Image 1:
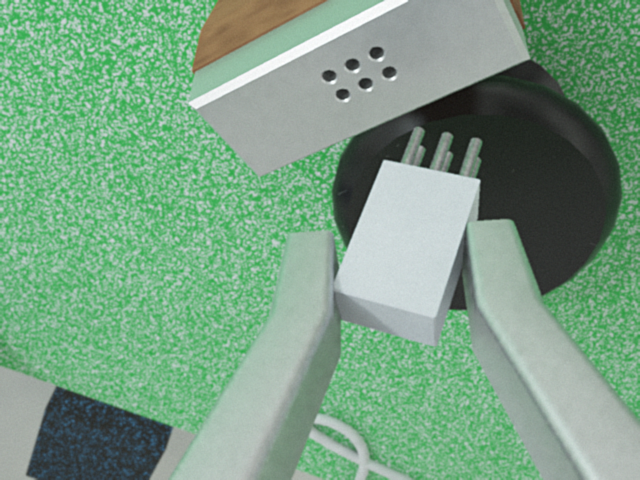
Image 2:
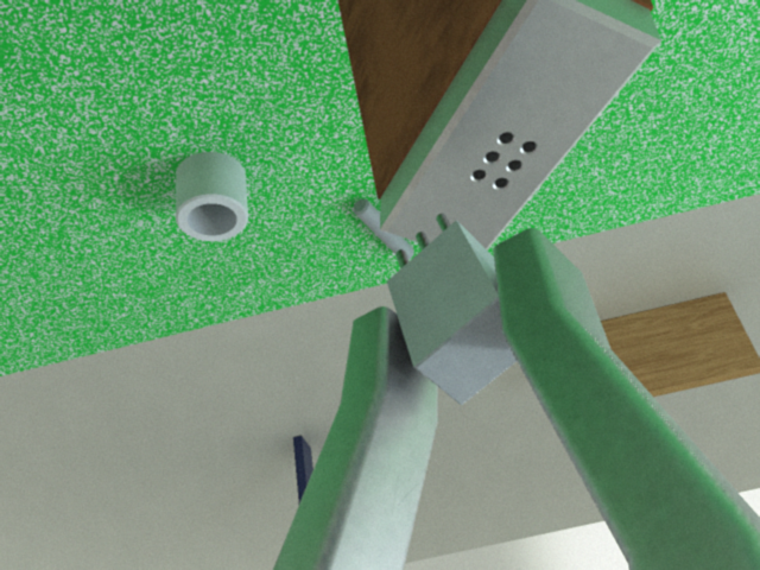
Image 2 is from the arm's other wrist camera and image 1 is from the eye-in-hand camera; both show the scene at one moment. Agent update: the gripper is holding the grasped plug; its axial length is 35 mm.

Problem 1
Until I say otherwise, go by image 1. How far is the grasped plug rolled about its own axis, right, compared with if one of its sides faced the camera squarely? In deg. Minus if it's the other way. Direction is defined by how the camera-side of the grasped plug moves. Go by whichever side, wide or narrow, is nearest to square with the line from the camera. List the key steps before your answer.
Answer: Across its leading end, its midline runs from [416, 139] to [479, 151]
Square to the camera, that would run from [416, 135] to [478, 156]
So it's rolled about 12° left
So: -12

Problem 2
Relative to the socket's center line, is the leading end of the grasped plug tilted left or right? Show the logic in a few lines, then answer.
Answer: Leading end at [447, 145]
30 mm back along its center line: [395, 289]
If it were straight, that would be at [465, 282]
The difference has a component of 69.9 px left
At about 6.56 px/mm, that's 69.9 / 6.56 = 10.7 mm
Its tail end leans asin(10.7 / 30) = 21° that way, so its leading end points right
So: right

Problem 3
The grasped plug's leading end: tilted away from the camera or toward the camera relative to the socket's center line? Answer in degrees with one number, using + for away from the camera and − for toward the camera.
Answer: -8

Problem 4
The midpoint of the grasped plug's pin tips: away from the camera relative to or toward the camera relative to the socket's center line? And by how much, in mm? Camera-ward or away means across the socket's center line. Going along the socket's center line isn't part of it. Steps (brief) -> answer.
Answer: Image 1: leading end at [447, 145], socket at [359, 75]
Image 2: leading end at [429, 244], socket at [503, 162]
Let g be the gap along the axis, d the offset away from image 1's camera, and s the offset to the right in image 1
s ≈ 15.0 mm
In image 1 it looks 12.6 mm out along the axis: 0.61 g + 0.79 d - 0.07 s = 12.6
In image 2 it looks 13.1 mm out along the axis: 0.66 g - 0.65 d + 0.38 s = 13.1
Solving: g = 16.0 mm, d = 4.9 mm
So: away, 4.9 mm

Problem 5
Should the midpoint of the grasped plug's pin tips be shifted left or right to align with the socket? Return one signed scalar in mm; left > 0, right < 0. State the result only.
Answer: 15.0

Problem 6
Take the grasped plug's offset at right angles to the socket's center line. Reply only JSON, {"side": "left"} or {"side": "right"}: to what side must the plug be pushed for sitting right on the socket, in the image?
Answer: {"side": "left"}

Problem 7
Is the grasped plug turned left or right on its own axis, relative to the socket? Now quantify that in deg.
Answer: right, 25°

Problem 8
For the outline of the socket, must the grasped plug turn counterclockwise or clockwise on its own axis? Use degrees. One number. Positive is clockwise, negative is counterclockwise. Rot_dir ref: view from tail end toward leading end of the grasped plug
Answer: -25
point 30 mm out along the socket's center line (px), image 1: [361, 190]
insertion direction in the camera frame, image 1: [0.02, -0.77, 0.64]
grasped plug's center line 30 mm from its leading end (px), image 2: [470, 333]
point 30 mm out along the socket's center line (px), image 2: [518, 280]
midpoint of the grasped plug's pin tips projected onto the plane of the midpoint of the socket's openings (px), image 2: [428, 186]
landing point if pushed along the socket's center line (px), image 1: [439, 88]
